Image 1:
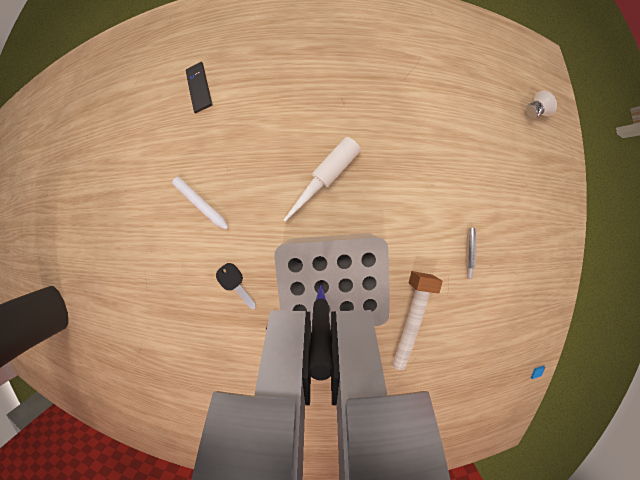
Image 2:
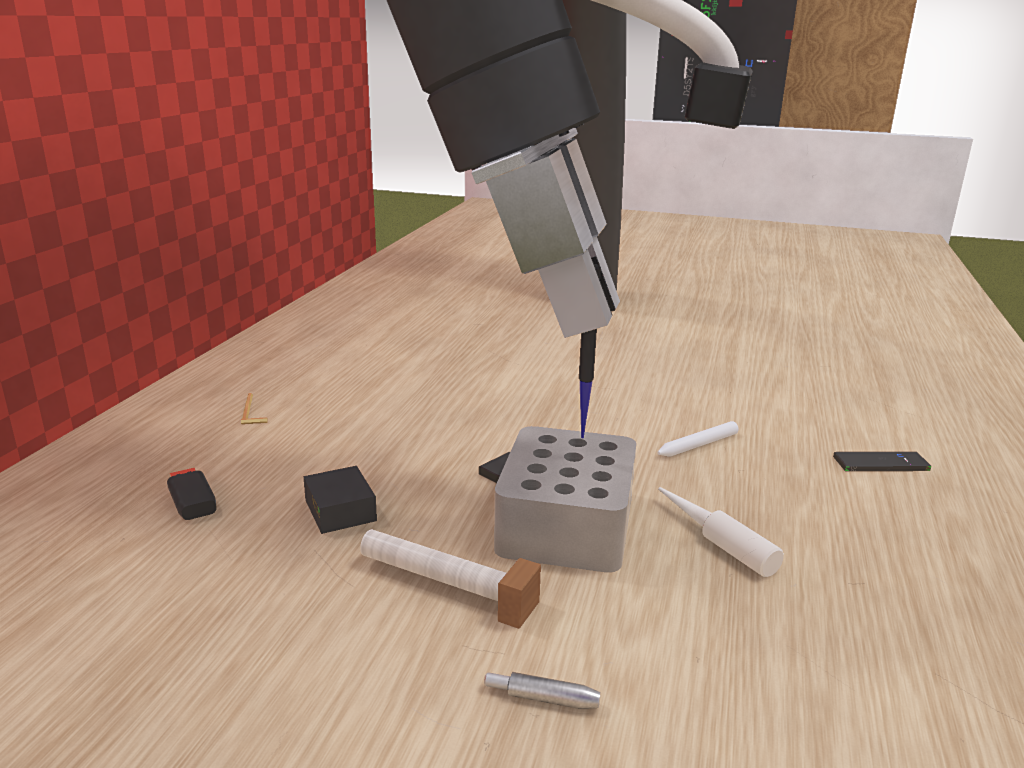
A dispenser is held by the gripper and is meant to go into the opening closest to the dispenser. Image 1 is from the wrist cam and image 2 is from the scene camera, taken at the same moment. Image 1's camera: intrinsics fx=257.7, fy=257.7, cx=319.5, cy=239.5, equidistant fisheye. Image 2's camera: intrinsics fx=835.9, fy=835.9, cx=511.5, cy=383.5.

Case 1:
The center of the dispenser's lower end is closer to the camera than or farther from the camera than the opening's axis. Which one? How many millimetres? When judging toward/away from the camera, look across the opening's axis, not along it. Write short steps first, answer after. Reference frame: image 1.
Image 1: leading end at [320, 286], opening at [321, 287]
Image 2: leading end at [582, 438], opening at [573, 457]
Let g be the gap along the axis, d the offset away from image 1's camera, and s the offset to the right in image 1
s ≈ -0.5 mm
In image 1 it looks -0.5 mm out along the axis: 0.29 g + 0.96 d = -0.5
In image 2 it looks 10.5 mm out along the axis: 0.88 g + 0.08 d - 0.47 s = 10.5
Solving: g = 12.0 mm, d = -4.2 mm
Answer: Closer, 4.2 mm
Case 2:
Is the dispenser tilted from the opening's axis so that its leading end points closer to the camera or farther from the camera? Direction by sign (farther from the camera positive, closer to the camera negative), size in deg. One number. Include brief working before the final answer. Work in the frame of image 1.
Leading end at [320, 286]
50 mm back along its center line: [320, 316]
If it were straight, that would be at [320, 316]
The difference has a component of 0.1 px farther from the camera
At about 1.89 px/mm, that's 0.1 / 1.89 = 0.1 mm
Its tail end leans asin(0.1 / 50) = 0° that way
Answer: 0
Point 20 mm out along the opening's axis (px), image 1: [321, 296]
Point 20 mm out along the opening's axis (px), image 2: [575, 424]
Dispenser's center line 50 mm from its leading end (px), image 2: [587, 352]
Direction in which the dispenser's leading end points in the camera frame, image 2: [-0.02, 0.91, 0.40]
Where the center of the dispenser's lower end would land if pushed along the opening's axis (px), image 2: [581, 457]
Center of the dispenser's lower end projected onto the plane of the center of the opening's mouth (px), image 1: [320, 281]
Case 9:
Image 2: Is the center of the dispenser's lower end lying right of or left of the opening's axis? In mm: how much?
Right, 4.2 mm
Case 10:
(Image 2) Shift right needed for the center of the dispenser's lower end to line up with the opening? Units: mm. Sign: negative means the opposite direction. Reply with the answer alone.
-4.2
